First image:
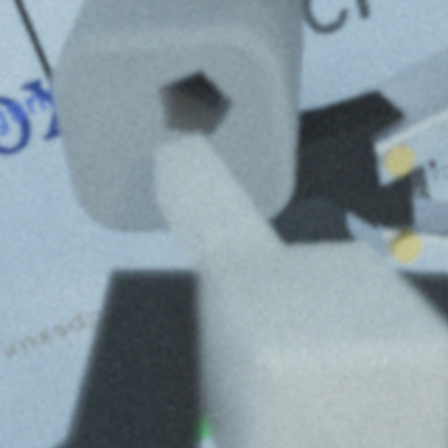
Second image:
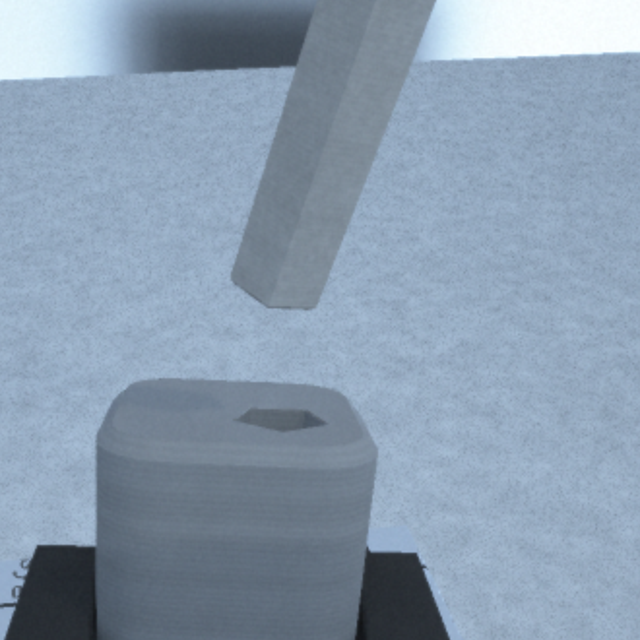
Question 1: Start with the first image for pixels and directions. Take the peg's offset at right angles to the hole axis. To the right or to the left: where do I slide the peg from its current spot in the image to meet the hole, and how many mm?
To the left, 0.7 mm
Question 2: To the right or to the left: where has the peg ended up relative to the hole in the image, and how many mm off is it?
To the right, 0.7 mm
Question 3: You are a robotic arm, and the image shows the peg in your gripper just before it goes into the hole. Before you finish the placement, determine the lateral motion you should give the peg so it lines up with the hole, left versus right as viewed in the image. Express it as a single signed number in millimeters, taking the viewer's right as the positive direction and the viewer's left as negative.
-0.7 mm
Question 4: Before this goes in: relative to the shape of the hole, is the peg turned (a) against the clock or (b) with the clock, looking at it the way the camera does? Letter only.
b
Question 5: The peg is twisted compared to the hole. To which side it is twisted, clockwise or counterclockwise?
Clockwise
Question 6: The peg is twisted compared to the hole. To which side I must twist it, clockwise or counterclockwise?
Counterclockwise
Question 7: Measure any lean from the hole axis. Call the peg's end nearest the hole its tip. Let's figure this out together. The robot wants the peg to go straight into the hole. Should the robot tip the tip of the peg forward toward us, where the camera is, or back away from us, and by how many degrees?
Forward toward us, 19 degrees.
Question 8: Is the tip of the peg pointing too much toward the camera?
No
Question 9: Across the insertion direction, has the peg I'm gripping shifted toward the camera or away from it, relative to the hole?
It has shifted away from the camera.
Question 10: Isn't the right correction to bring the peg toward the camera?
Yes
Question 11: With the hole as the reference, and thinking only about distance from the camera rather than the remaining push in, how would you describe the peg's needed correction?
Closer to the camera
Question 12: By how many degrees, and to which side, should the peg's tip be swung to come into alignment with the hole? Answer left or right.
11 degrees, right
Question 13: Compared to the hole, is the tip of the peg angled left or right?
Left.
